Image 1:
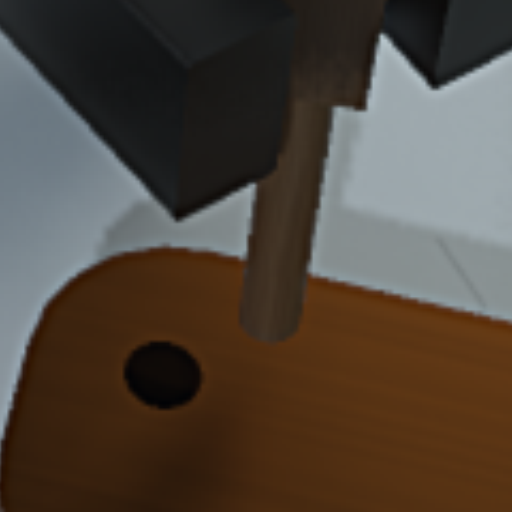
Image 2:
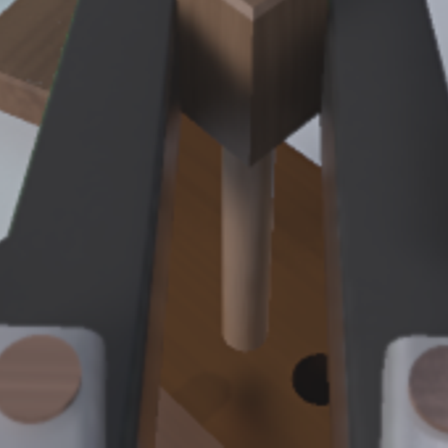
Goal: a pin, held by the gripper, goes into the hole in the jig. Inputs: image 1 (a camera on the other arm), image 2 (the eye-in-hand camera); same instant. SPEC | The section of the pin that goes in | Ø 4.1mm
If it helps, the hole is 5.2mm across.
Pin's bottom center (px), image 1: (269, 319)
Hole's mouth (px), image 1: (162, 374)
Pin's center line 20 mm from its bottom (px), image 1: (295, 136)
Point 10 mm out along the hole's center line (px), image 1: (182, 294)
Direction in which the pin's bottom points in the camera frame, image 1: [0.02, 0.58, 0.81]
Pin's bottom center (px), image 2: (245, 332)
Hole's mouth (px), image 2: (320, 379)
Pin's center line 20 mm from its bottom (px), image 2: (248, 184)
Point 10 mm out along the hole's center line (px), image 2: (319, 305)
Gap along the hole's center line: 4.2 mm
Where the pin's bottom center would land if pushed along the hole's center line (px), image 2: (247, 362)
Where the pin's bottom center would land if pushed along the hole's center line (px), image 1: (259, 352)
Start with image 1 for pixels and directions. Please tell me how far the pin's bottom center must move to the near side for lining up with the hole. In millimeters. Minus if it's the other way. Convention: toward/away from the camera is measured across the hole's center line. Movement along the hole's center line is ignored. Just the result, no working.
+3.7
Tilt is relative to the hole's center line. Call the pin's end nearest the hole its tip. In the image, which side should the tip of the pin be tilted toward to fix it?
Left
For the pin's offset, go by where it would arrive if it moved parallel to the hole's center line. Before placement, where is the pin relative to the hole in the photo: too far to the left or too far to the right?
It's too far to the right.
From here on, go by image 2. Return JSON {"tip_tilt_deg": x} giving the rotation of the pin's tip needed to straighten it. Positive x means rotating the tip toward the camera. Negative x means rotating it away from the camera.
{"tip_tilt_deg": 3}
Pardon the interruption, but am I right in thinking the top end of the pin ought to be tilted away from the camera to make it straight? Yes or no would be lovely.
Yes
